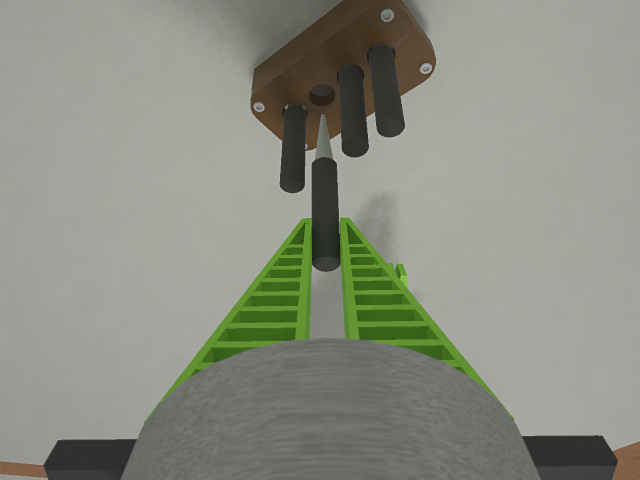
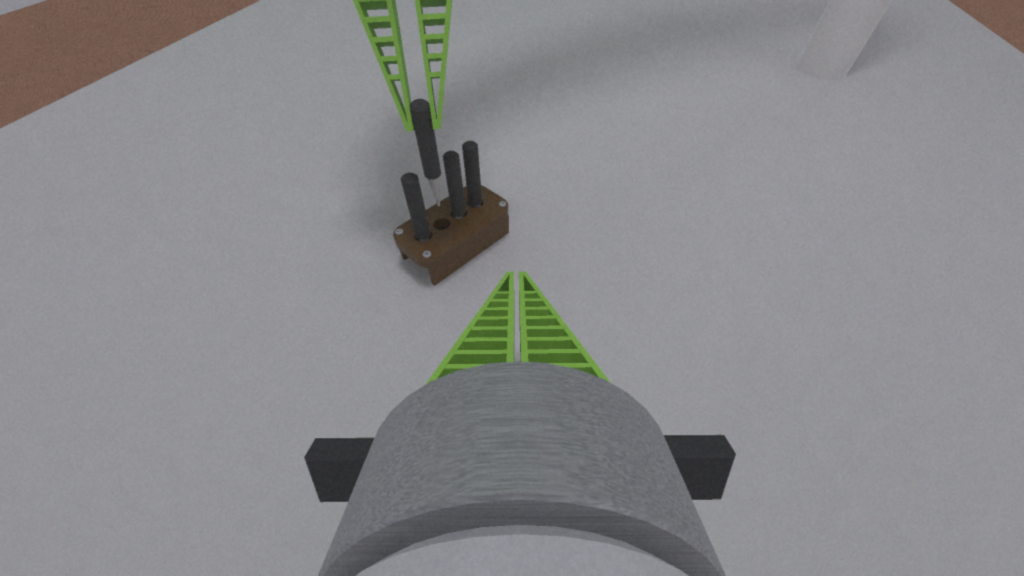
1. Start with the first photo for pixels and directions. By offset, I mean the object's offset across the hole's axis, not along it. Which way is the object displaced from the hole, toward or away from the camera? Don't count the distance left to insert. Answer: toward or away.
toward

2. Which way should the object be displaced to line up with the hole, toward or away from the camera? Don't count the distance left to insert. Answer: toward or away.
away

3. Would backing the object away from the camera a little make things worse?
No

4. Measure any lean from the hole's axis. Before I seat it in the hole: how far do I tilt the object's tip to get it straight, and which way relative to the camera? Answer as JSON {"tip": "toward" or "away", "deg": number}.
{"tip": "away", "deg": 7.4}

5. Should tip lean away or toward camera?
away

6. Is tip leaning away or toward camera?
toward
